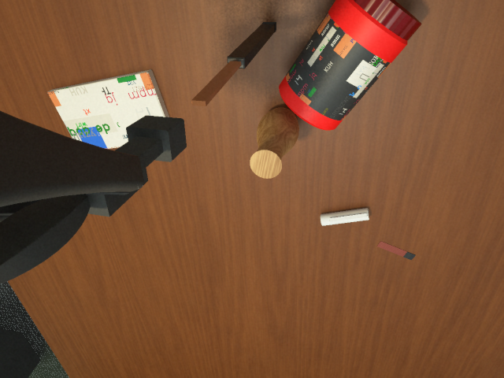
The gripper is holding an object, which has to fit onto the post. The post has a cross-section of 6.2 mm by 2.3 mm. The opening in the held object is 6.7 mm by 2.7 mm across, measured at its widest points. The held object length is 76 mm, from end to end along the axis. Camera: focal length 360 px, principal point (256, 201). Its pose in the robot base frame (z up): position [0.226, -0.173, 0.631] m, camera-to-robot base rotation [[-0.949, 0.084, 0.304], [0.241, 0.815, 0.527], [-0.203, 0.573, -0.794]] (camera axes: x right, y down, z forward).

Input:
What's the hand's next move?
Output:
Tilt the object's rear end 5° toward the bottom of the picture, pivoting on its leading end. Shift the object 1.9 mm to the right. Then slide it straight on.

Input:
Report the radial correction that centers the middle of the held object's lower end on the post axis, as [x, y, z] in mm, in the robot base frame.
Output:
[-1.7, 0.8, 0.0]

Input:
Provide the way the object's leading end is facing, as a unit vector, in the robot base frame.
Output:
[-0.01, 0.09, -1.00]

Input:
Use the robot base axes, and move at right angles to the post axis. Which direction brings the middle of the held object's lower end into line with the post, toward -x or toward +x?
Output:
-x

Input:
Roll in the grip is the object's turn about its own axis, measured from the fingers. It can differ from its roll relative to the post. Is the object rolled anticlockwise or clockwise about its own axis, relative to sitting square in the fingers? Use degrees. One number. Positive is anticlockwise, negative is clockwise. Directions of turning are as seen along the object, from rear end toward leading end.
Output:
-26

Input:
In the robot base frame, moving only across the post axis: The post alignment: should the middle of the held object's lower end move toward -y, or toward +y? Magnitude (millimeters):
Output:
+y, 0.8 mm
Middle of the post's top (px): (198, 103)
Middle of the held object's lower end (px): (166, 131)
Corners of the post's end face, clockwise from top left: (191, 100), (205, 101), (205, 106), (191, 105)
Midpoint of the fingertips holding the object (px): (99, 188)
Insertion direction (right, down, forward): [0.20, -0.57, 0.79]
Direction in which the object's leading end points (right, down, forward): [0.23, -0.50, 0.83]

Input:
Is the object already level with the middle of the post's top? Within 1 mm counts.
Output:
No
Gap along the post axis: 29.1 mm
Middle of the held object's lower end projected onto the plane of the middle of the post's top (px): (194, 102)
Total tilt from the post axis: 5°
